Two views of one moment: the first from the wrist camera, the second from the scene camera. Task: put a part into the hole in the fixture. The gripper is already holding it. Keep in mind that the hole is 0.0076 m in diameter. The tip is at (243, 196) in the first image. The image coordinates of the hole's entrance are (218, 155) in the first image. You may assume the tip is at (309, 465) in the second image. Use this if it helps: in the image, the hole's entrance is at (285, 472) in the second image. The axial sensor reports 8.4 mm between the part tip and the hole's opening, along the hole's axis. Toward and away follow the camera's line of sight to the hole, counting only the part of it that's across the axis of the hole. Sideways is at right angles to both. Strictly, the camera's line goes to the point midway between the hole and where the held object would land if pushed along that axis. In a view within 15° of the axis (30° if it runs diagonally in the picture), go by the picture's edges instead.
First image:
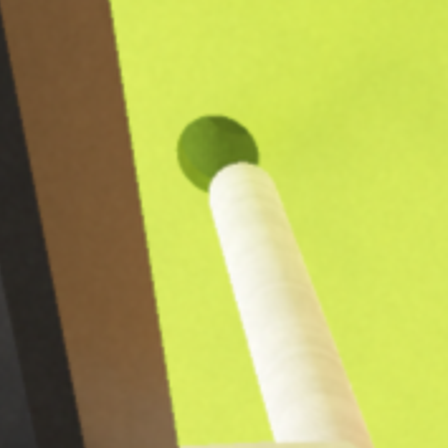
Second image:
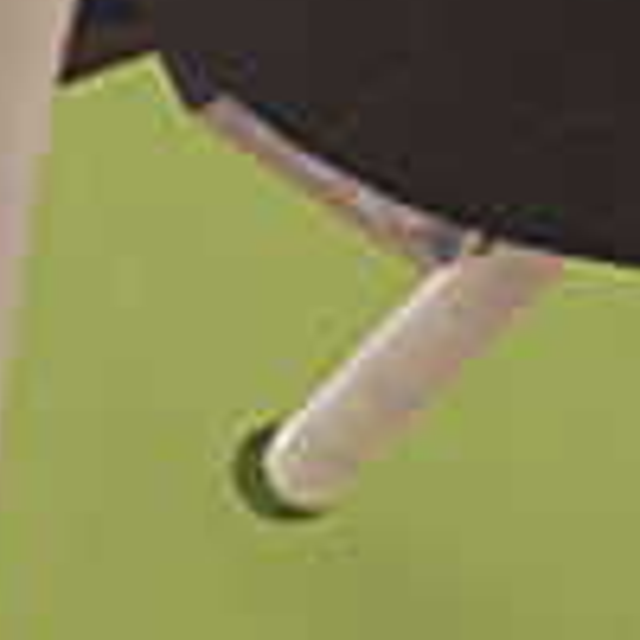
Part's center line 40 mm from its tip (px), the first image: (306, 391)
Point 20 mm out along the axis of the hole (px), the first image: (190, 235)
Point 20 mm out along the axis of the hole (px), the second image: (327, 350)
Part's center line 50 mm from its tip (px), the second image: (486, 286)
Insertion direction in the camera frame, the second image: [-0.14, 0.55, 0.83]
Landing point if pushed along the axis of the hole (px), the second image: (291, 515)
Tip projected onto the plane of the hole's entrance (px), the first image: (252, 165)
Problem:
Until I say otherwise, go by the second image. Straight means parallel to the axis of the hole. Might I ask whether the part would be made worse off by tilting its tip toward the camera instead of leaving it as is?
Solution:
No
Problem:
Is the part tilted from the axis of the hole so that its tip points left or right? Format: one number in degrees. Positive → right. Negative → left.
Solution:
-8.1
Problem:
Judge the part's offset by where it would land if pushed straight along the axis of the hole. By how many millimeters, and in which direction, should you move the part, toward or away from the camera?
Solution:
3 mm away from the camera
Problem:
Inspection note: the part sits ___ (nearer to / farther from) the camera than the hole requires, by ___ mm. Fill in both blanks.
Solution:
Nearer to, 3 mm
